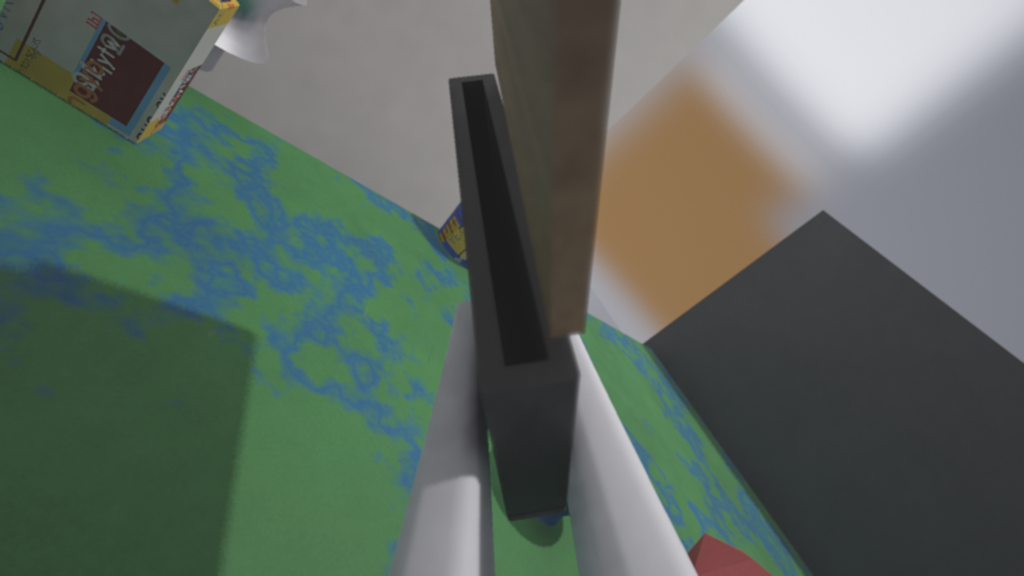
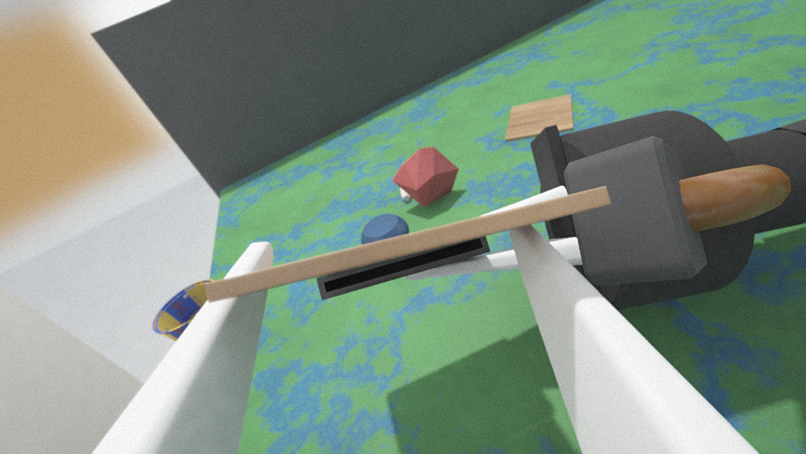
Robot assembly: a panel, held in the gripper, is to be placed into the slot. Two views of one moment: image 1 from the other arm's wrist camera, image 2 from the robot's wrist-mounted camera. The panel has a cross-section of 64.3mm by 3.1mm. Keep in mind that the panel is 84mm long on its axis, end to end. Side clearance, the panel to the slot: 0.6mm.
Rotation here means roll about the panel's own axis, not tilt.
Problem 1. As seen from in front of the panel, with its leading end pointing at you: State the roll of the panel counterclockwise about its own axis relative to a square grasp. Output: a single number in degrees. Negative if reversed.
-9
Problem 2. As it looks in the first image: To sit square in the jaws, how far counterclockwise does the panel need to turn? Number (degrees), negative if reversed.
-9
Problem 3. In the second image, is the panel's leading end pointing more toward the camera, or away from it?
Away
